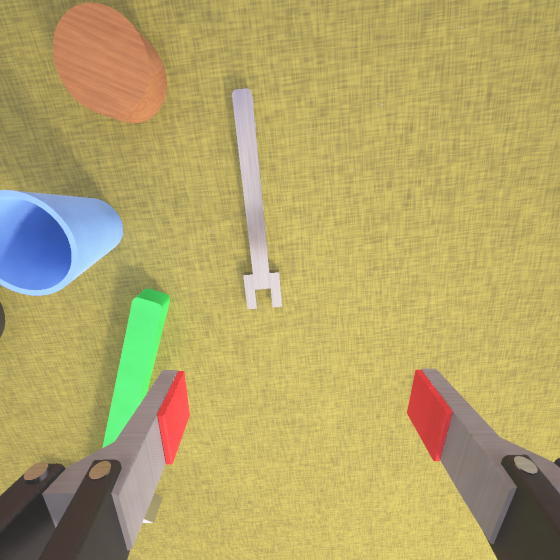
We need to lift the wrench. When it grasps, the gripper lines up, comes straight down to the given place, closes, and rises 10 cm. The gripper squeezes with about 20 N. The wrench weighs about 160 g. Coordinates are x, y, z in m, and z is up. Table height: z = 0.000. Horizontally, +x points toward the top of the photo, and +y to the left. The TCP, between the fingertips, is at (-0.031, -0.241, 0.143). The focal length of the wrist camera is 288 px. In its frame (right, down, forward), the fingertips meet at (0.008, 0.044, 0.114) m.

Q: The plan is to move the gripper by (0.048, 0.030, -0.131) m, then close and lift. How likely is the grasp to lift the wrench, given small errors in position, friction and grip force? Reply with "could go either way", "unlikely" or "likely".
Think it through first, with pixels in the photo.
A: Open fingertips: (189, 220) and (305, 221)
Their height above the table: 0.012 m
Way in: clear.
Between the pads: nothing. They close 0.004 m short of it.
Answer: unlikely

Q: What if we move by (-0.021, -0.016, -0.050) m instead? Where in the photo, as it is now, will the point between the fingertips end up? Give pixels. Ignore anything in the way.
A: (318, 359)

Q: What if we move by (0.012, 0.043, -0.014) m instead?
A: (196, 347)
